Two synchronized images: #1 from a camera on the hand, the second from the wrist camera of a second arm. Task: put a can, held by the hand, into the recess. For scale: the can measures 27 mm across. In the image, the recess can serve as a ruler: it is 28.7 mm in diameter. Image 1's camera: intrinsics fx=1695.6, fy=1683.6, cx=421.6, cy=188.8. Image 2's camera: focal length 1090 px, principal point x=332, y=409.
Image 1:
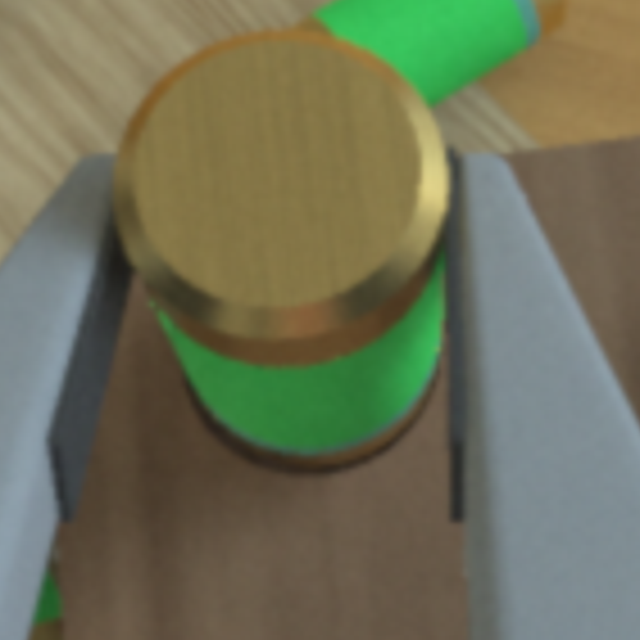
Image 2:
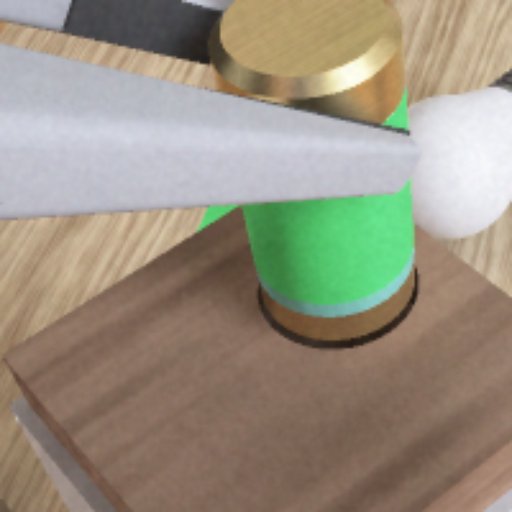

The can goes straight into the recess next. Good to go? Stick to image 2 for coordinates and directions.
Yes. It's lined up and straight, so push it straight in.
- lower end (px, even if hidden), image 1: x=316, y=347
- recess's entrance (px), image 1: x=311, y=347
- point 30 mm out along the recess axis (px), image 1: x=292, y=262
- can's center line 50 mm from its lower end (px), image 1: x=282, y=188
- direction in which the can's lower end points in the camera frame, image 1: [0.00, 0.35, 0.94]
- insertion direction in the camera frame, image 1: [0.00, 0.35, 0.94]
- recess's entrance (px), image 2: x=337, y=285
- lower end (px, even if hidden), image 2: x=338, y=287
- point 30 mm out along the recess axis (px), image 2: x=320, y=156
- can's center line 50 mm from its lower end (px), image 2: x=306, y=48
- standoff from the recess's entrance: 0 mm
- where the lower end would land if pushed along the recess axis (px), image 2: x=338, y=288
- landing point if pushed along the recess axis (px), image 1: x=316, y=348
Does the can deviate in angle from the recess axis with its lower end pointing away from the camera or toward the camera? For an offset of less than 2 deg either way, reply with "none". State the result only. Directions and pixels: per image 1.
none
